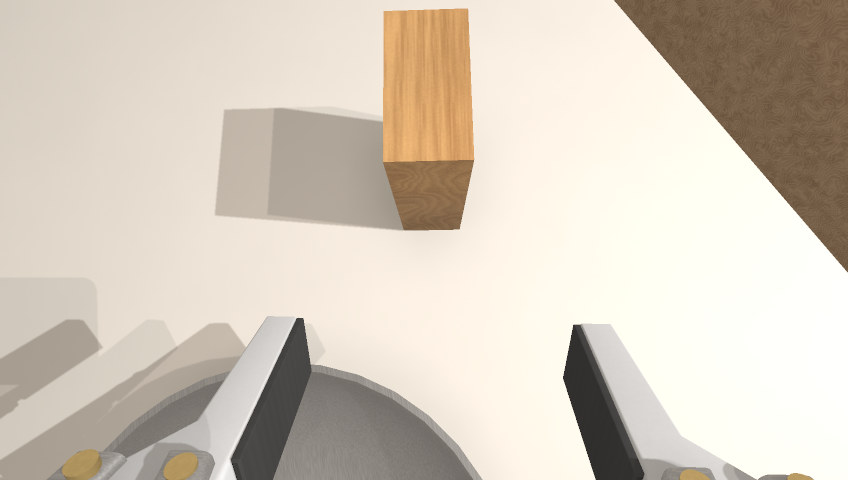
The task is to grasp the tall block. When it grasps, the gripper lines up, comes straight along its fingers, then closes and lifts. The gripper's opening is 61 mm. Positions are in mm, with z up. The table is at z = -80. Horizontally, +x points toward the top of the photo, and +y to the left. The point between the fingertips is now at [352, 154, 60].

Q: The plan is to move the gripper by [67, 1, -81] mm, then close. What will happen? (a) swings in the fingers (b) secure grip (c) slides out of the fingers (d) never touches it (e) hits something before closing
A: b

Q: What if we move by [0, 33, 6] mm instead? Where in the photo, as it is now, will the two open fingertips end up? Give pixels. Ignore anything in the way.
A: [156, 345] and [425, 352]

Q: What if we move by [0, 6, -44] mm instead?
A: [326, 342] and [509, 347]

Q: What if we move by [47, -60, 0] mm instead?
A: [551, 158] and [796, 161]

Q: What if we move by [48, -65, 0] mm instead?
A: [568, 154] and [813, 157]

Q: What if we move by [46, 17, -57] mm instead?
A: [311, 220] and [471, 223]

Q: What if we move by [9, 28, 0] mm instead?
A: [198, 305] and [448, 311]

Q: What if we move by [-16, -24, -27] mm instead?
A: [414, 399] and [628, 406]

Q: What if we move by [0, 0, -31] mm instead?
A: [336, 343] and [538, 348]
